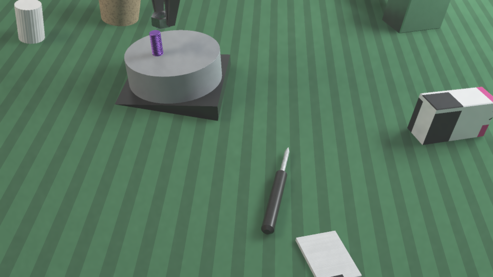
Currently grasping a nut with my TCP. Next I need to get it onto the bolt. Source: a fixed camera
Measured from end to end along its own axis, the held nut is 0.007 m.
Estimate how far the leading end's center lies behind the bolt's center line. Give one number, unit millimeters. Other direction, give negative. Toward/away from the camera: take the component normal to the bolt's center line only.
0.4
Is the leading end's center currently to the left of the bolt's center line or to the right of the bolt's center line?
right
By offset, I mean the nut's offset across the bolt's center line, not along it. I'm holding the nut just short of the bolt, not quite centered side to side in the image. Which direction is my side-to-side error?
Rightward.
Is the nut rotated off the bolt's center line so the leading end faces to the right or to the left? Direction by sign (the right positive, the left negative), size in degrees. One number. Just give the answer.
-3
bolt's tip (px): [154, 32]
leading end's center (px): [162, 24]
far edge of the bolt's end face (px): [154, 30]
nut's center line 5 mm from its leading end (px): [161, 17]
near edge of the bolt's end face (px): [155, 35]
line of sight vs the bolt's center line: 64 degrees
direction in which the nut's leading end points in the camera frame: [-0.01, 0.81, 0.59]
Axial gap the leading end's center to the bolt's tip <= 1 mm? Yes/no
no
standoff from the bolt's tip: 5.0 mm
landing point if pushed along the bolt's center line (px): [163, 31]
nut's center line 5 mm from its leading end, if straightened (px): [161, 17]
